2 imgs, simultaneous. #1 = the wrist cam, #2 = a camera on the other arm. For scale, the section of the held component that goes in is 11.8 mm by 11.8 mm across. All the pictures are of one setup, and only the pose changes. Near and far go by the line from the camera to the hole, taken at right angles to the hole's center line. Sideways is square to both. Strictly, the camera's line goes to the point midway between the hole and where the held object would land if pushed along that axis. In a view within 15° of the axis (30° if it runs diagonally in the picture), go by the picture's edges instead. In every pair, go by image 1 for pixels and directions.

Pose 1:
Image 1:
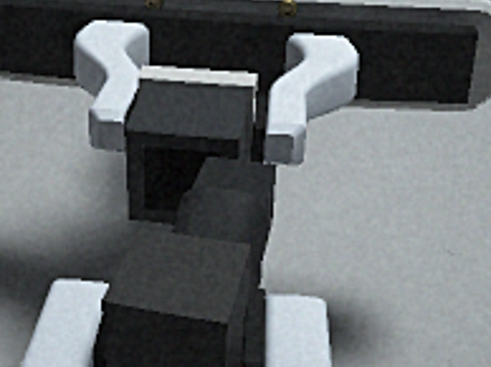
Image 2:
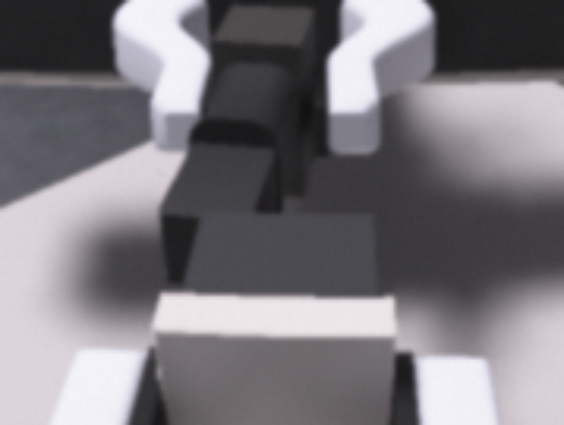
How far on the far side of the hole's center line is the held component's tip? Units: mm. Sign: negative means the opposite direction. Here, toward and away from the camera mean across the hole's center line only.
-3
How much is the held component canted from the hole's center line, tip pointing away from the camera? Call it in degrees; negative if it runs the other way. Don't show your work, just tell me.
1
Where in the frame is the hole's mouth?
(181, 182)
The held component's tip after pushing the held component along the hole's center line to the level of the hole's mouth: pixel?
(241, 179)

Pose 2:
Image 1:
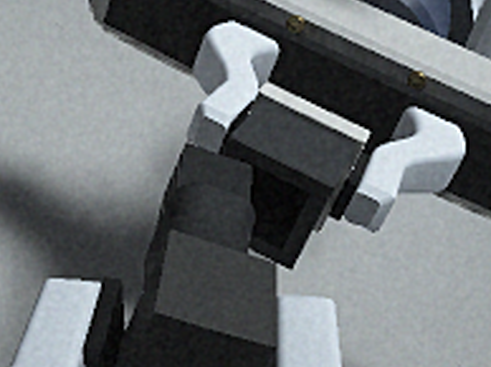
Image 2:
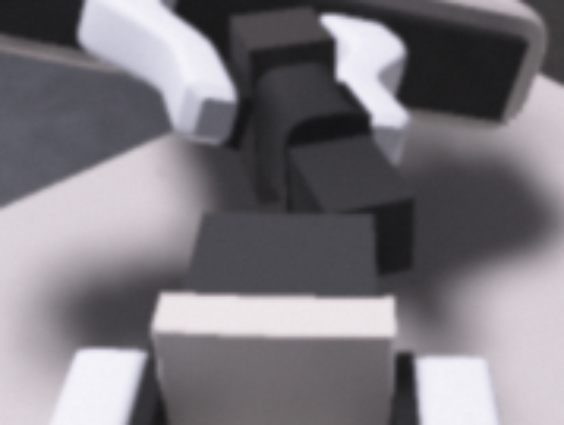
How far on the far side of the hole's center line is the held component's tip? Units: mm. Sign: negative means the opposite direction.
0
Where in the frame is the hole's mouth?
(261, 205)
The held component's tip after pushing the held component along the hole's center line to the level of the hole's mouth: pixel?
(216, 169)

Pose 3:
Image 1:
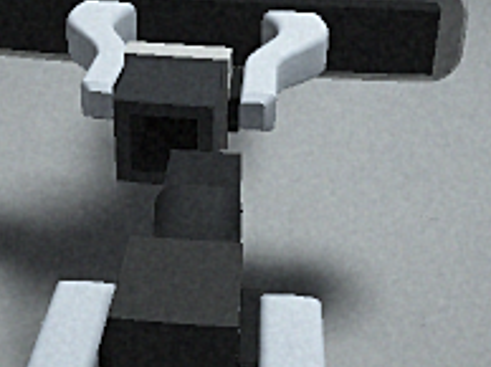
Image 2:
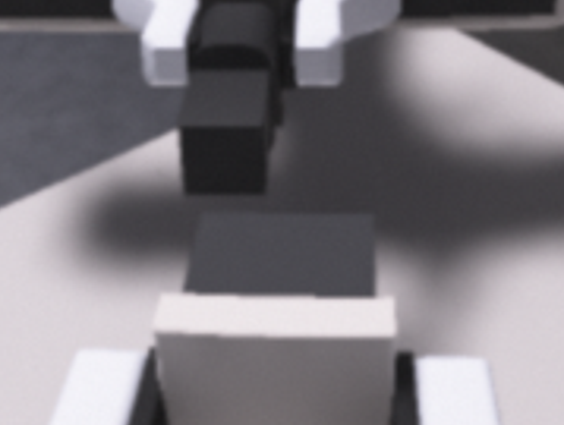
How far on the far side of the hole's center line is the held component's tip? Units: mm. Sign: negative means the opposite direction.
-8
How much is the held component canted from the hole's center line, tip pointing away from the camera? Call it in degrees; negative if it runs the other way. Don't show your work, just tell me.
2
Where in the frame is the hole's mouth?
(163, 145)
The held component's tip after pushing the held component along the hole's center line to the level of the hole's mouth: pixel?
(216, 124)

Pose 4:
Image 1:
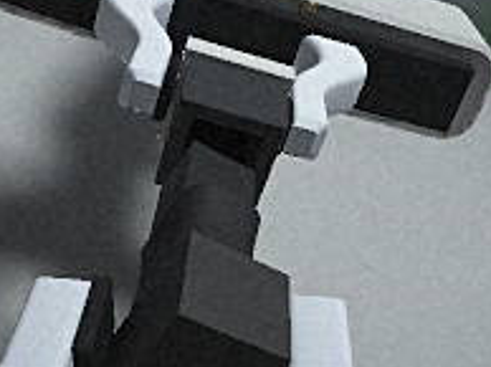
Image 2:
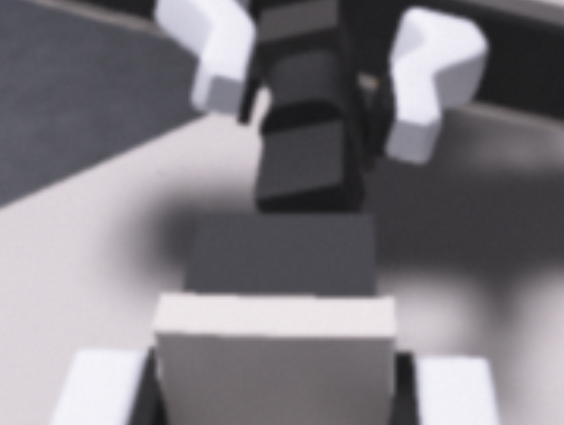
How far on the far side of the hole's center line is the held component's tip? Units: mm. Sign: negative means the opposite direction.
-2
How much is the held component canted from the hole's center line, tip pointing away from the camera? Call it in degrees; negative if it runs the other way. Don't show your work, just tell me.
0
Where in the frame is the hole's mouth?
(219, 157)
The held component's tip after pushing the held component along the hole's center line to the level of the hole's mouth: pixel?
(211, 149)
